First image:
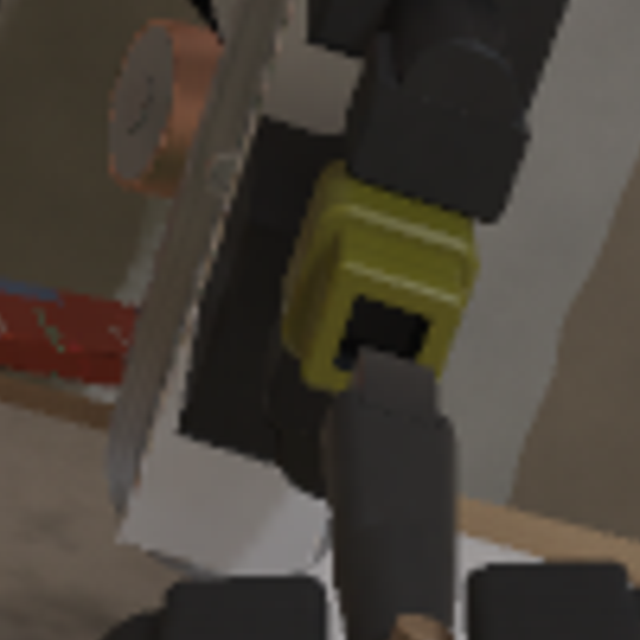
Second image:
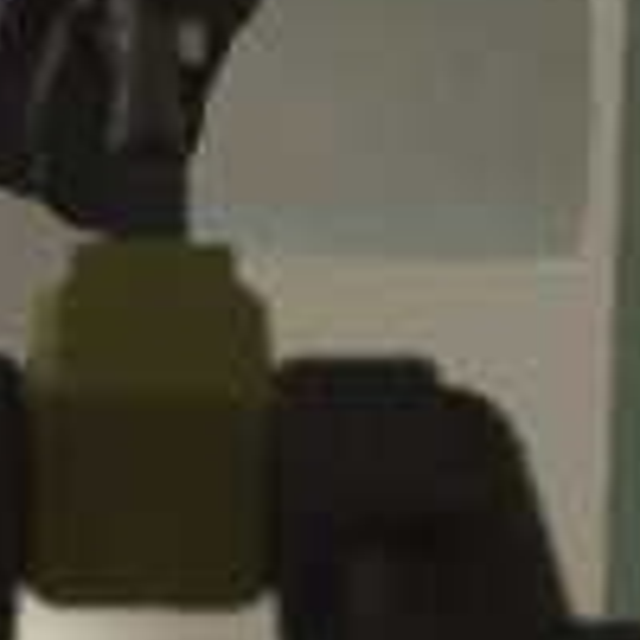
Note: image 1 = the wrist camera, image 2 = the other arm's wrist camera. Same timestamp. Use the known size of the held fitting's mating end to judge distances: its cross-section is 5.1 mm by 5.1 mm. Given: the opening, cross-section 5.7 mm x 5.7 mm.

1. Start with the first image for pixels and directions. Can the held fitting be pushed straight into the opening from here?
Yes. It's lined up and straight, so push it straight in.
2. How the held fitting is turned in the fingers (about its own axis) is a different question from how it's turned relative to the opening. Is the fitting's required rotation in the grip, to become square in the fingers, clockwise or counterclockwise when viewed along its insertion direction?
Counterclockwise
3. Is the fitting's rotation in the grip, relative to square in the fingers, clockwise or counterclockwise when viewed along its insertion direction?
Clockwise
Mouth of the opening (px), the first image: (381, 342)
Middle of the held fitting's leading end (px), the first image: (386, 391)
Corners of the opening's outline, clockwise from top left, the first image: (356, 293), (433, 318), (406, 391), (330, 367)
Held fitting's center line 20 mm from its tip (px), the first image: (391, 500)
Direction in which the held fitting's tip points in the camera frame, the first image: [0.01, -0.39, 0.92]
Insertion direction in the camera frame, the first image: [0.01, -0.39, 0.92]
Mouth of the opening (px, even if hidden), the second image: (150, 317)
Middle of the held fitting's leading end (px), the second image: (146, 249)
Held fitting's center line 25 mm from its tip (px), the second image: (147, 122)
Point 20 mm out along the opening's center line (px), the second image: (151, 200)
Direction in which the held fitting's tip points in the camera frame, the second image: [-0.01, 0.40, -0.92]
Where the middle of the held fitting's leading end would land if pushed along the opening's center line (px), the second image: (145, 318)
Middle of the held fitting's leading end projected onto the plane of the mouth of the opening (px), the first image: (383, 339)
